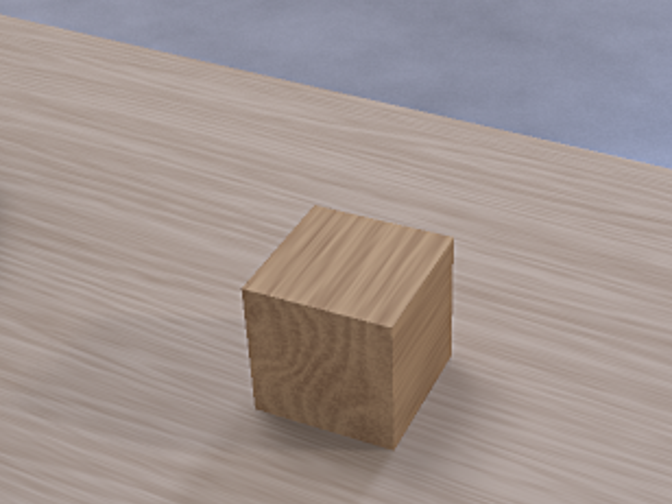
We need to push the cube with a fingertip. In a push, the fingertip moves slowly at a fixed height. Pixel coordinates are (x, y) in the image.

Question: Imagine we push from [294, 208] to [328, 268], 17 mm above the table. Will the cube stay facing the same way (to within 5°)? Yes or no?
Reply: Yes
